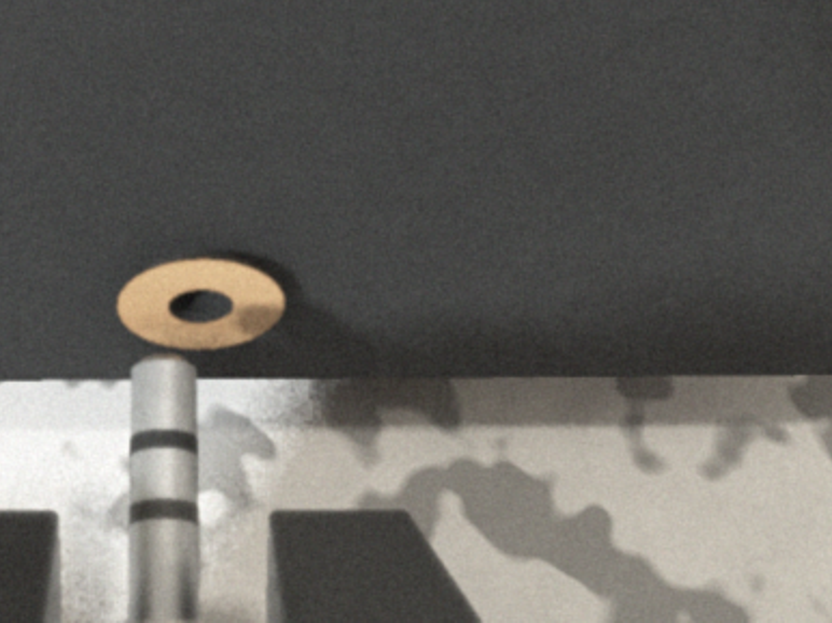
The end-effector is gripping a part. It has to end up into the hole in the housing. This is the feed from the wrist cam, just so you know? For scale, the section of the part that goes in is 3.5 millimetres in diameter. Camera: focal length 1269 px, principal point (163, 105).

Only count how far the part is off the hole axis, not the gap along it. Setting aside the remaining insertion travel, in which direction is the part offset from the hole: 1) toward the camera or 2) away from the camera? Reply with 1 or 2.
1
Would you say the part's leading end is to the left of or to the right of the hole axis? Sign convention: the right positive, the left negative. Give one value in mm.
-2.1
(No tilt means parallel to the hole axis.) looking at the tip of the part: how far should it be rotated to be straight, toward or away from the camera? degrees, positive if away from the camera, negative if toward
+8°
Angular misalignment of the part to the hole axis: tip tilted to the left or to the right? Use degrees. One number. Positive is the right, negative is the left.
1
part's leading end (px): (163, 362)
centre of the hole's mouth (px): (200, 306)
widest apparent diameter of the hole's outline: 66 px
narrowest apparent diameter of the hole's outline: 35 px
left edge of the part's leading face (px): (141, 362)
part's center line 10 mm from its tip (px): (163, 555)
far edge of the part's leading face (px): (164, 370)
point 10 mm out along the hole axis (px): (205, 466)
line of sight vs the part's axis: 69°
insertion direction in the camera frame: [-0.01, -0.76, 0.65]
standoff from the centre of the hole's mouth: 5.8 mm
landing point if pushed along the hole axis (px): (163, 271)
